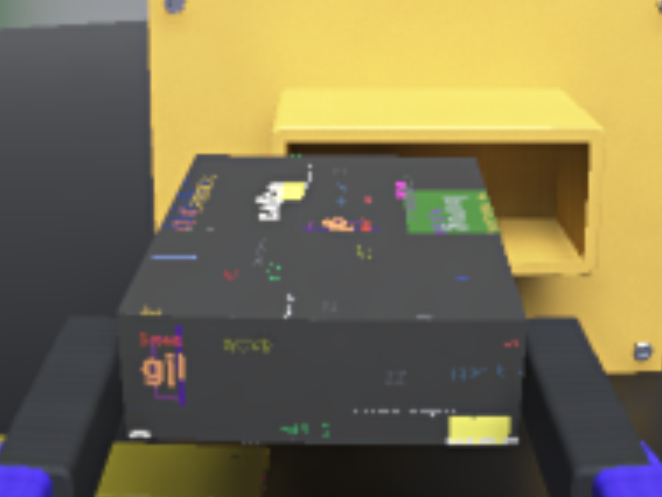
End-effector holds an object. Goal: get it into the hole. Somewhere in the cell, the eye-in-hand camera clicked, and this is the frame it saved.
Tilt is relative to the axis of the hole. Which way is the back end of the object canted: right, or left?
It's canted left.
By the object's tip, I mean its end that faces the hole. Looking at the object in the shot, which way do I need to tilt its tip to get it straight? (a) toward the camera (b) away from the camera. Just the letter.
b
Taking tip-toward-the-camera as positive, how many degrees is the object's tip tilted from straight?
2 degrees
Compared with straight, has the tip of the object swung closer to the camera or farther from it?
closer
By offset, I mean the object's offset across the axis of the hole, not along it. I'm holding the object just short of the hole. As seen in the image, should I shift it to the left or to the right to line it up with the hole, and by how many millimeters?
To the right, 18 mm
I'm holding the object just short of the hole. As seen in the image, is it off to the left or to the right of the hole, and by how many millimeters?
To the left, 18 mm
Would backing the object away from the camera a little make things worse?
No
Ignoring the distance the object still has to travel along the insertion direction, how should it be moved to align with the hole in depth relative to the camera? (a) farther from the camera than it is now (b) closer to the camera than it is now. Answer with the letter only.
a
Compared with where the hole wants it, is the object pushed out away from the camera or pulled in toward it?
Pulled in
